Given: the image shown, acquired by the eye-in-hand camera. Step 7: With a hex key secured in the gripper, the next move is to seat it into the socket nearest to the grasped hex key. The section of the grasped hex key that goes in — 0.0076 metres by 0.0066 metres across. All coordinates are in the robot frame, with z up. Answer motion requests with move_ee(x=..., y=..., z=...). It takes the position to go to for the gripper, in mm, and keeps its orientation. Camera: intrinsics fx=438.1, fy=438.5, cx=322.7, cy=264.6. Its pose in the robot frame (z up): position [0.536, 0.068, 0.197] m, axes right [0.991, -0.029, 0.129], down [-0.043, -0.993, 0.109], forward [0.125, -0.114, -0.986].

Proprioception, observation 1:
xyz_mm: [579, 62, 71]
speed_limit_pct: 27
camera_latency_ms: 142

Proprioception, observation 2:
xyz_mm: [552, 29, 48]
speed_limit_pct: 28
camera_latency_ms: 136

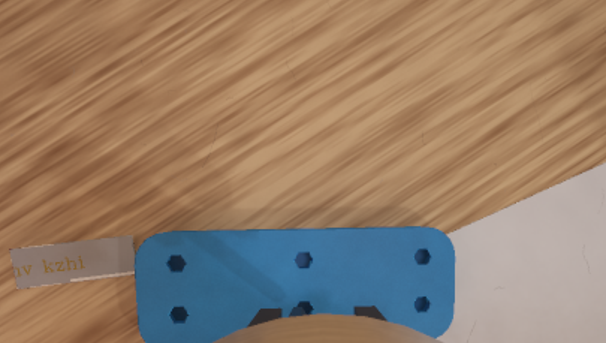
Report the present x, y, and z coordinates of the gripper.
[552, 29, 48]
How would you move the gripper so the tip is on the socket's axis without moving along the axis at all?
move_ee(x=556, y=29, z=48)
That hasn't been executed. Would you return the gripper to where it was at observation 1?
move_ee(x=579, y=62, z=71)
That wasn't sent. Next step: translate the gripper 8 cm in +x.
move_ee(x=632, y=29, z=48)
